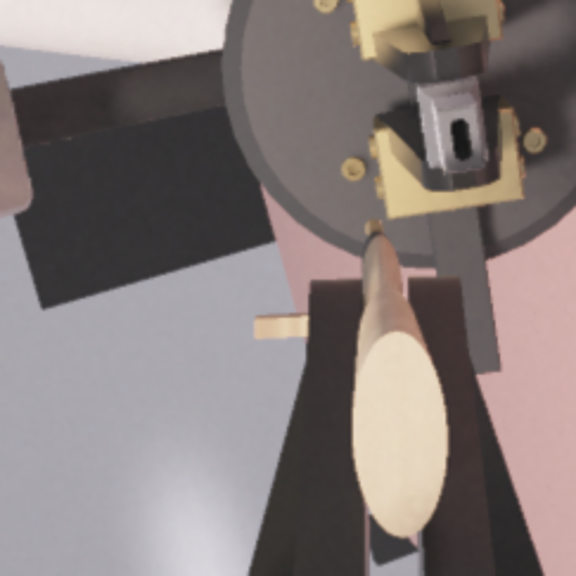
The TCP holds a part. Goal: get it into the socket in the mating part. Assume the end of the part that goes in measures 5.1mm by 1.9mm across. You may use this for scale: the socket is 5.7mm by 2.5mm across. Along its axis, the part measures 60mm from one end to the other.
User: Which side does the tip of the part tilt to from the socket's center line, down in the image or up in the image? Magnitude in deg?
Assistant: down, 1°

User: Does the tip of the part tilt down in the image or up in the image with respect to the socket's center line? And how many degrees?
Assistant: down, 1°

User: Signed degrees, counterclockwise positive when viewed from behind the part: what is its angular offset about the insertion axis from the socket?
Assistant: -6

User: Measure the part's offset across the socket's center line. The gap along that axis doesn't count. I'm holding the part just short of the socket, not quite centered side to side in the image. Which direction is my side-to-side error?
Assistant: Leftward.

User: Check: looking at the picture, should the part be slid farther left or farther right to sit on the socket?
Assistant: Farther right

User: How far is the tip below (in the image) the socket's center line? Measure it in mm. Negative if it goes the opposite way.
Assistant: 9

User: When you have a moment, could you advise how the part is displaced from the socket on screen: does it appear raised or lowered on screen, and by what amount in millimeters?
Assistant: Lowered, 9 mm

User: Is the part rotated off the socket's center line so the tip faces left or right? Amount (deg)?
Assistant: left, 1°

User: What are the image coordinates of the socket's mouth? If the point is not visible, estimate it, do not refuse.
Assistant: [461, 139]

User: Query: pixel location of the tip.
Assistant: [375, 239]

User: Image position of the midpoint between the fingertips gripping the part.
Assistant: [385, 291]

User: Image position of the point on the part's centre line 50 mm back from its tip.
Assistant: [393, 386]

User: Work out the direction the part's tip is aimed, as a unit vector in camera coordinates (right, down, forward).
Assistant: [-0.05, -0.18, 0.98]

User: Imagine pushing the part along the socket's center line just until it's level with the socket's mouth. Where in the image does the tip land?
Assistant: [374, 206]

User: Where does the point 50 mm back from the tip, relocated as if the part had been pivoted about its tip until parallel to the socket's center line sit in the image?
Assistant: [379, 400]
